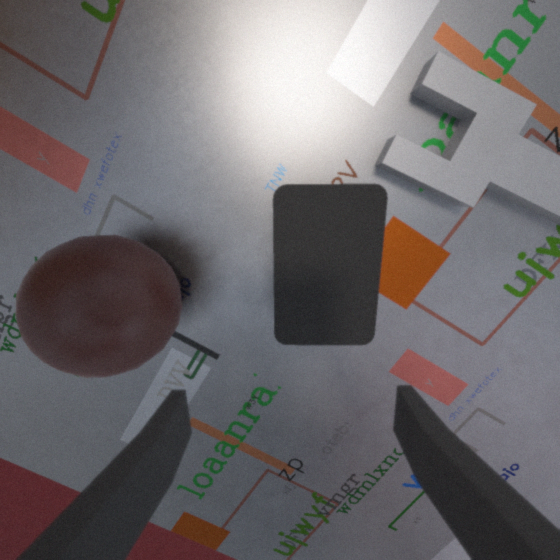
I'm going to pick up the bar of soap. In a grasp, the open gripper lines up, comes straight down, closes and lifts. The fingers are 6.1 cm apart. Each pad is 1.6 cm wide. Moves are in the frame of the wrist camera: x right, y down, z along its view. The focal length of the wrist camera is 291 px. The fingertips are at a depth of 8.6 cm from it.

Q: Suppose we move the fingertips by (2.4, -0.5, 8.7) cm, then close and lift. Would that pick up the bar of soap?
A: No.
